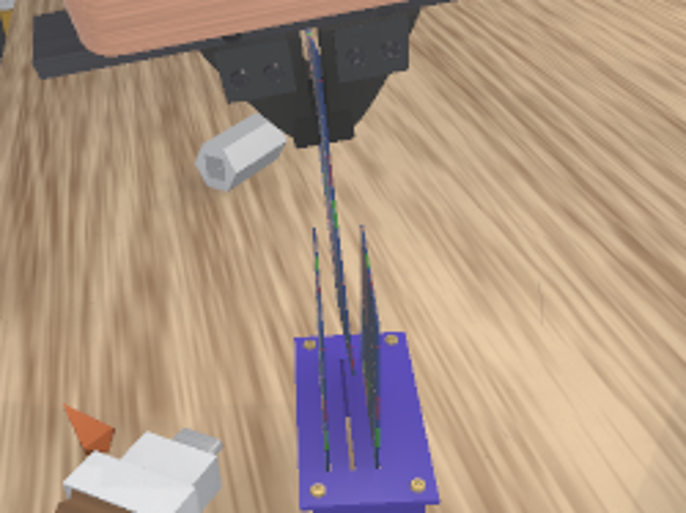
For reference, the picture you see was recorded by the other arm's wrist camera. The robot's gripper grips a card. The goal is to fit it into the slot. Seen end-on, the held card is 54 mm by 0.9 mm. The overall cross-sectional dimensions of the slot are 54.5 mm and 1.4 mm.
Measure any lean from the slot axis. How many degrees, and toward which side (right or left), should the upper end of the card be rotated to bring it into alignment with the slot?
4.7° to the right
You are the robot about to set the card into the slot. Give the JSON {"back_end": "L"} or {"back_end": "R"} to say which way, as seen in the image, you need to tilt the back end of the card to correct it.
{"back_end": "R"}
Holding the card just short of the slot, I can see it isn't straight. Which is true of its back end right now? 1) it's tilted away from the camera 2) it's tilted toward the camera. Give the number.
1
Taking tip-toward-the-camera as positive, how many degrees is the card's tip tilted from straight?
10.1 degrees
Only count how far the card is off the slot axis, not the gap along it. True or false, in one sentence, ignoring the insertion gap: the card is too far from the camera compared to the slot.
True, it is too far from the camera.
